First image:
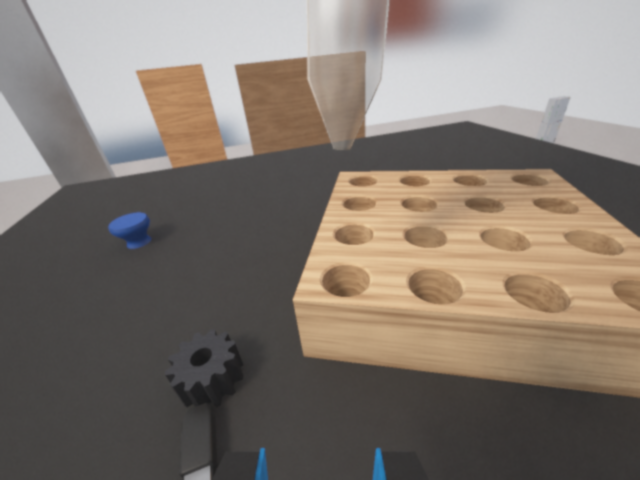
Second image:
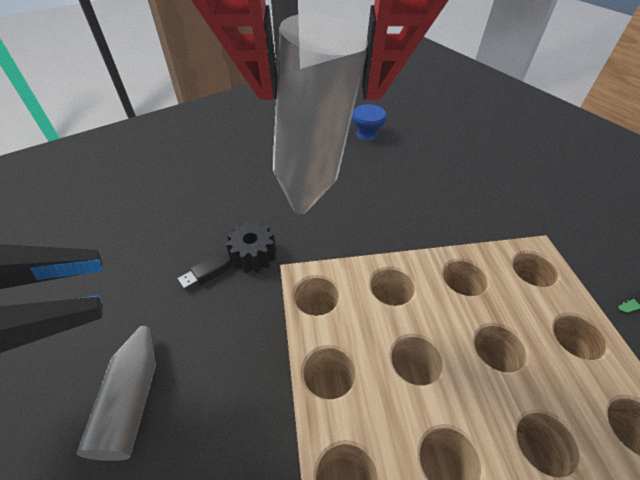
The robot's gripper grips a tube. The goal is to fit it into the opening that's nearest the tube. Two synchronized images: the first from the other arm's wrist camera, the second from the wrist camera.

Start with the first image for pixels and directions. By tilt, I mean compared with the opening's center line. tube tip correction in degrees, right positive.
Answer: 5

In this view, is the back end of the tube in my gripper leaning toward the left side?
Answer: No

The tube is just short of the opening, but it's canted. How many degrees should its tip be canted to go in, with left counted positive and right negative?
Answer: -5°

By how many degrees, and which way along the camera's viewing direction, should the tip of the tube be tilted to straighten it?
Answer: 6° away from the camera

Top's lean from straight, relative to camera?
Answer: 6° away from the camera.

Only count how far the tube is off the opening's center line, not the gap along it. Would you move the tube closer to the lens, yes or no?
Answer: No

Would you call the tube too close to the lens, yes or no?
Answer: Yes

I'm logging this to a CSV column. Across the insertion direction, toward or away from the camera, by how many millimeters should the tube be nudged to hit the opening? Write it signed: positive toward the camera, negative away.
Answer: -8.6
